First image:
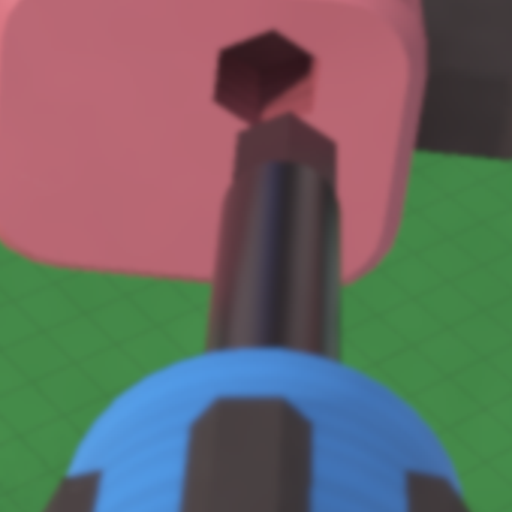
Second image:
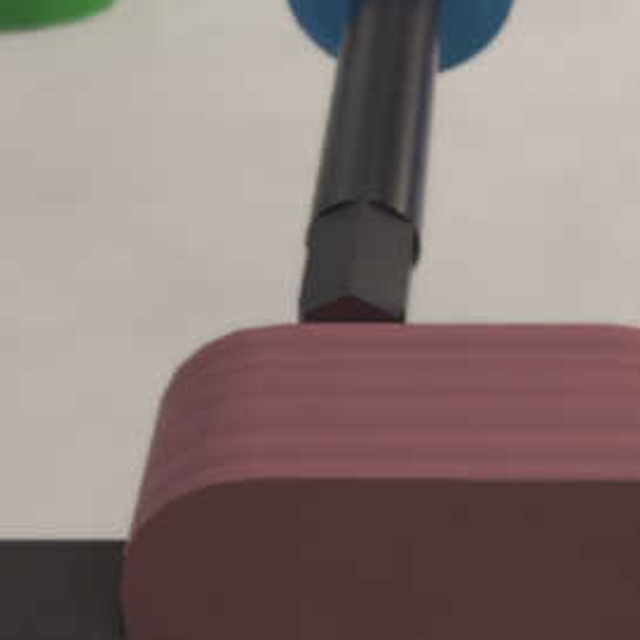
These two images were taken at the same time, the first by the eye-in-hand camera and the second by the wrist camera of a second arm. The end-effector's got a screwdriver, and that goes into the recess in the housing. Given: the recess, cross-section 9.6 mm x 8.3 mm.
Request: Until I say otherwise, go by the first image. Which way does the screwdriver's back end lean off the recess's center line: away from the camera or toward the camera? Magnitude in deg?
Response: Toward, 6.4°
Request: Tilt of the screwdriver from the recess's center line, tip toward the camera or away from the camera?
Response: Away
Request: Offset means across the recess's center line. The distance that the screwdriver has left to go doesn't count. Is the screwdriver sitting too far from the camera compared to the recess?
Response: Yes
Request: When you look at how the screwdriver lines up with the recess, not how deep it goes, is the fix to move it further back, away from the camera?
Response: No
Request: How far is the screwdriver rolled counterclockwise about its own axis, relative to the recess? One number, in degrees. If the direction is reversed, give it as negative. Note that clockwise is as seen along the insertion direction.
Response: 1.2
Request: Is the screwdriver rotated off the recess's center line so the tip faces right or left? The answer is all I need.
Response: Right
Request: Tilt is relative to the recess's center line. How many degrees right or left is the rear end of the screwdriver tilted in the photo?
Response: 1.8° left.
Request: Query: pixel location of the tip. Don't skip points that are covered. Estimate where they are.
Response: (284, 160)
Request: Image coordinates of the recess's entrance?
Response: (266, 80)
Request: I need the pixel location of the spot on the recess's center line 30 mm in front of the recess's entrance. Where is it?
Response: (267, 285)
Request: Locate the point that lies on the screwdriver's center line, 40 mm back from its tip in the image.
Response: (268, 430)
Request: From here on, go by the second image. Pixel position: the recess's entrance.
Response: (364, 431)
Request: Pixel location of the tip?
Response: (351, 335)
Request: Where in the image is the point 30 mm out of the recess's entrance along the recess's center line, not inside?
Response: (379, 193)
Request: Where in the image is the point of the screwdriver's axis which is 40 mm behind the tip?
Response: (391, 38)
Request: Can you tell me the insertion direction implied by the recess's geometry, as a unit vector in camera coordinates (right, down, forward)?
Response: [-0.02, 0.46, -0.89]
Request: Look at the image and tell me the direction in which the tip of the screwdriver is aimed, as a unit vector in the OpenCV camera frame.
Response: [-0.06, 0.55, -0.83]
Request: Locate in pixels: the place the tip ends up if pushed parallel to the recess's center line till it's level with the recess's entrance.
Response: (342, 438)
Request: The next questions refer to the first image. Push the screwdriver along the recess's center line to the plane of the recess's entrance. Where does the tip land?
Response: (282, 89)
